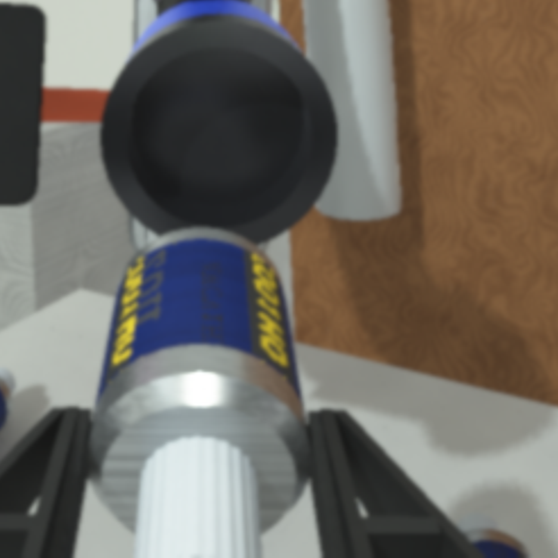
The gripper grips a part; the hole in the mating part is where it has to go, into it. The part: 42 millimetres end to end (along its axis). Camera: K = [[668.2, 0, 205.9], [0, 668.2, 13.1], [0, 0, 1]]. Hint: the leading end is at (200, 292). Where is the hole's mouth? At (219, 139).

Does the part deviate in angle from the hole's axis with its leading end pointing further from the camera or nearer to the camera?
Nearer
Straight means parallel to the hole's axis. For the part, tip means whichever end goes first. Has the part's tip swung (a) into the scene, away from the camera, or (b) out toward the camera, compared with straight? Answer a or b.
b
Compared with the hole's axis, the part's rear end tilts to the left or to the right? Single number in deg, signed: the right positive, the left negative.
-1
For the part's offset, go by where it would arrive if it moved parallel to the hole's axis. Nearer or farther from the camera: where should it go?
nearer
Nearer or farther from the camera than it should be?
farther
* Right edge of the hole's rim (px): (312, 136)
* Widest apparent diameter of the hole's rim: 186 px
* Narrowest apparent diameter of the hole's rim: 179 px
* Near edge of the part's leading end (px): (198, 231)
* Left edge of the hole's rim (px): (126, 141)
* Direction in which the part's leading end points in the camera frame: [0.00, -0.28, 0.96]
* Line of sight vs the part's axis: 39°
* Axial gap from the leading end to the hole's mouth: 21.2 mm
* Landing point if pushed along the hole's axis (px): (201, 230)
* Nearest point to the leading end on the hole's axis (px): (222, 183)
